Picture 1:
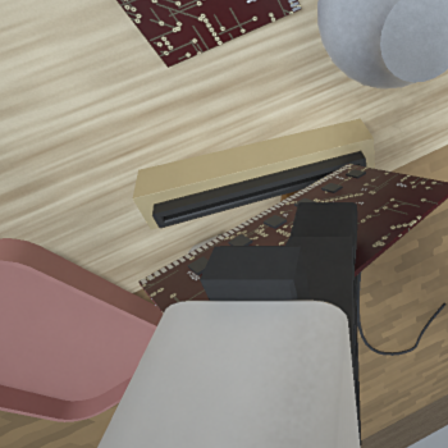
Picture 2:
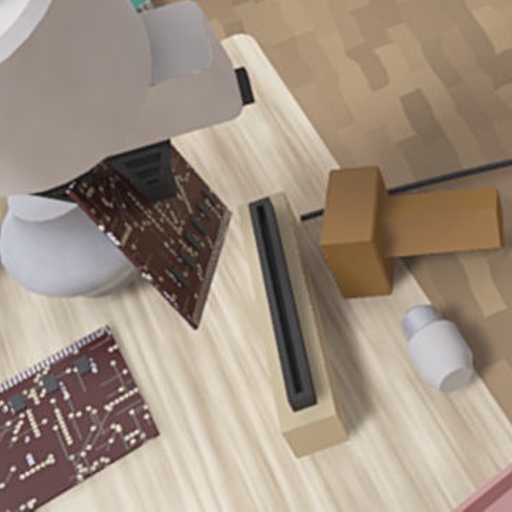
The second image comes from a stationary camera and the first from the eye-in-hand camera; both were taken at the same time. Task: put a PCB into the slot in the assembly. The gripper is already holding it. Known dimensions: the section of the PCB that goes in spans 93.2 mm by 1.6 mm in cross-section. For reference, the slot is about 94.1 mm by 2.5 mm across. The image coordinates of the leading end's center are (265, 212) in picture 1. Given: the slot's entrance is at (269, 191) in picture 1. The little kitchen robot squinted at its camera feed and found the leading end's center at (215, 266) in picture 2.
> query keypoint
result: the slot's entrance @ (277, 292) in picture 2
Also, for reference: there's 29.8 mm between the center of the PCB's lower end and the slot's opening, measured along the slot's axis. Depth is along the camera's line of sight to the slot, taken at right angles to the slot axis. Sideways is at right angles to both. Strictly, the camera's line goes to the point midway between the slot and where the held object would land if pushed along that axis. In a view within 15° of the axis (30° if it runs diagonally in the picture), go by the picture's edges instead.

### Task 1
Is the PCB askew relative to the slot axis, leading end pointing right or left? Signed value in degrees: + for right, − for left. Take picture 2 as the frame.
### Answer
13

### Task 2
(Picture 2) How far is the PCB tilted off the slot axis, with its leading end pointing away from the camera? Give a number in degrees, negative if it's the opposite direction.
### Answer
-32

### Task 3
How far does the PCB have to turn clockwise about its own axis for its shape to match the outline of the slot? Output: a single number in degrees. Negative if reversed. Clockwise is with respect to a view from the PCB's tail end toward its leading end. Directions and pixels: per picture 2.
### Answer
-2

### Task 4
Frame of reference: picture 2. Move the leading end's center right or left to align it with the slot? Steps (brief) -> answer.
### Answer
Leading end at (215, 266), slot at (277, 292)
Gap along the axis ≈ 29.8 mm
Pushed straight in, it lands at (240, 310)
Its miss has a component of 41.9 px left
Scale that way ≈ 2.64 px/mm
Offset = 41.9 / 2.64 = 15.9 mm
Answer: Right

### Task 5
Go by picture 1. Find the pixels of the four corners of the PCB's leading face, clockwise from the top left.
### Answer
(145, 276), (344, 165), (345, 168), (147, 280)

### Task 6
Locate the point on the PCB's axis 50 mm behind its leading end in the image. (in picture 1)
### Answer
(345, 246)

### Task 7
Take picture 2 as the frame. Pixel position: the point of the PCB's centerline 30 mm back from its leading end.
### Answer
(162, 207)

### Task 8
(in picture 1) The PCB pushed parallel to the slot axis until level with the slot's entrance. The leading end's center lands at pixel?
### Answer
(256, 168)

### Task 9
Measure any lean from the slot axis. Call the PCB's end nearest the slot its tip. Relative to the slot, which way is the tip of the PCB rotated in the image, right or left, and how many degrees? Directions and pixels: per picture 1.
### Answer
Left, 26 degrees

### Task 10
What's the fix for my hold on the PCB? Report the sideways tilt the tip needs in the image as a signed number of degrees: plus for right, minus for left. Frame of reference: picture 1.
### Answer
26°
